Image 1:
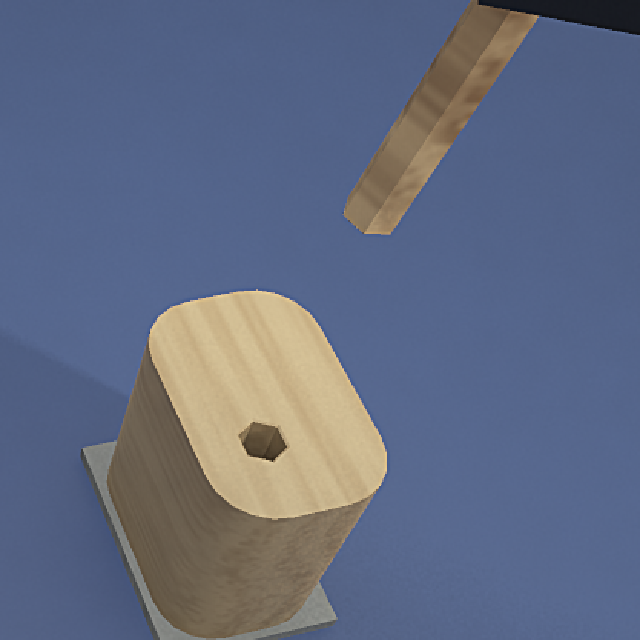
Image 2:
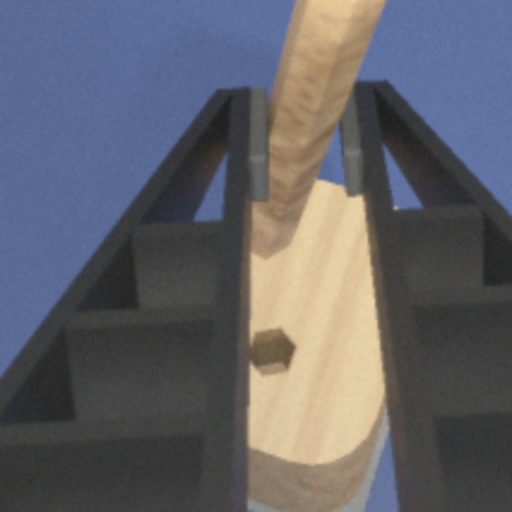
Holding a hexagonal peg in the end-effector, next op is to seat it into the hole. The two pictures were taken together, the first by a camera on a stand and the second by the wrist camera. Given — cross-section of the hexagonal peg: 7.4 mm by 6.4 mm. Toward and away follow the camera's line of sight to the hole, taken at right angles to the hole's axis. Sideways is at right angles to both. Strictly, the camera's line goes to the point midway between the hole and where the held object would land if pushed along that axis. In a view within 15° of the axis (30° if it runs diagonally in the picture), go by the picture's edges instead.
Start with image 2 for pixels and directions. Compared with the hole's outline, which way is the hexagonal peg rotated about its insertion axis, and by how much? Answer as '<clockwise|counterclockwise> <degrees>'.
counterclockwise 22
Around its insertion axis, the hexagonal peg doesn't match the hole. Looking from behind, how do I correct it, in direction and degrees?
Clockwise by 22°
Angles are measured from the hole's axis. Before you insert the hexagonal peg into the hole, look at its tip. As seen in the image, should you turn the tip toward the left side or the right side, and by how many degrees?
The right side, 7 degrees
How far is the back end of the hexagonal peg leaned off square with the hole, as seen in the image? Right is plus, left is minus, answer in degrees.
7°
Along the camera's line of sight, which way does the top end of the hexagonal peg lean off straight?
Toward the camera
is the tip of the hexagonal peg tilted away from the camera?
yes
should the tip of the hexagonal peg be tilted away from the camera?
no
